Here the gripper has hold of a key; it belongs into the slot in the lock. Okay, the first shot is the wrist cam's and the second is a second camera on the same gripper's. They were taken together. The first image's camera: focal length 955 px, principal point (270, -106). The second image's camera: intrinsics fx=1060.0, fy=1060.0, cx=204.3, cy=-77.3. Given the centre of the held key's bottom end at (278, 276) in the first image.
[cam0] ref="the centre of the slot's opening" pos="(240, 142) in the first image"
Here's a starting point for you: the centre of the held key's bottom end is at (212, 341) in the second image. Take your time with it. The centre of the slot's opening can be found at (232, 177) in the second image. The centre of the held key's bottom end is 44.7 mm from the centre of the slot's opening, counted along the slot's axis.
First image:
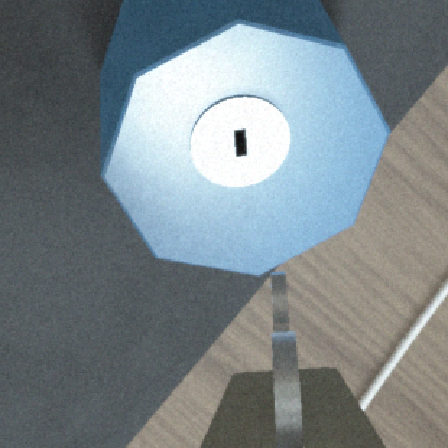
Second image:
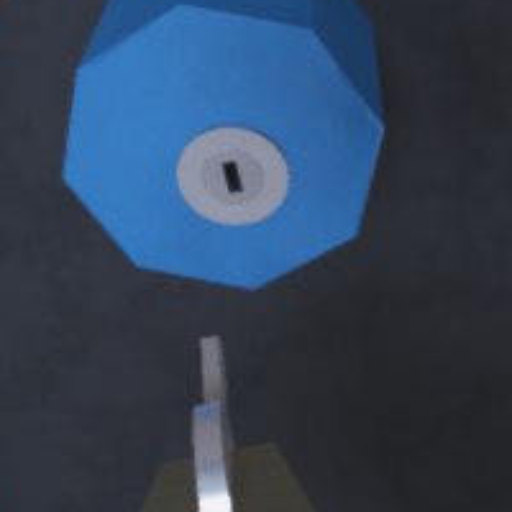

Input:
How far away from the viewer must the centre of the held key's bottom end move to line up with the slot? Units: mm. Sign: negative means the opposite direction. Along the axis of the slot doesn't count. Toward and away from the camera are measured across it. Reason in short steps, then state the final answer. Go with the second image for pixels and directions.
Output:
The second image: tip at (212, 341), slot at (232, 177)
The first image: tip at (278, 276), slot at (240, 142)
Let g be the gap along the axis, d the offset away from the second image's camera, and s the offset to the right in the second image
s ≈ 0.3 mm
In the second image it looks 24.7 mm out along the axis: 0.54 g + 0.84 d = 24.7
In the first image it looks 23.0 mm out along the axis: 0.53 g - 0.75 d - 0.41 s = 23.0
Solving: g = 44.6 mm, d = 0.7 mm
=> -0.7

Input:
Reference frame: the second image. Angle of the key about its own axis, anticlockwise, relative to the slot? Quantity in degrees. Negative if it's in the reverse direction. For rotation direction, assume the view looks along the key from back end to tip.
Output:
-2

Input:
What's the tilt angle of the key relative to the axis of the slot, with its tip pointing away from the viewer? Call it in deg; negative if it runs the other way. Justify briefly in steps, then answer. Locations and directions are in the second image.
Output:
If it were straight, the key would be seen about 41° from end-on
It's seen about 39° from end-on
Its back end leans 41 - 39 = 2° toward the viewer, so its tip points away from the viewer
=> 2
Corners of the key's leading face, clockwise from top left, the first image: (270, 272), (285, 271), (285, 280), (271, 281)
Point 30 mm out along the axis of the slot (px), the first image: (264, 227)
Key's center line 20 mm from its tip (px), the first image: (283, 366)
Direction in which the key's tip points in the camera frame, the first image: [-0.04, -0.29, 0.96]
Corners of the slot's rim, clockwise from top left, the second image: (221, 162), (235, 160), (243, 191), (229, 193)
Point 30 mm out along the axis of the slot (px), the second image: (219, 277)
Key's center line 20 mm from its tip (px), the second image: (219, 441)
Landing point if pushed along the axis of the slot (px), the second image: (233, 179)
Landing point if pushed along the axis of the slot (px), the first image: (240, 140)

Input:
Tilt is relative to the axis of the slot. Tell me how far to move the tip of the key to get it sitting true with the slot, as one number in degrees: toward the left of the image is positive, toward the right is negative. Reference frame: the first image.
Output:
8°

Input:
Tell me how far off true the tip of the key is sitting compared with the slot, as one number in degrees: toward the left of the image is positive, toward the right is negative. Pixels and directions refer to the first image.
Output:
-8°
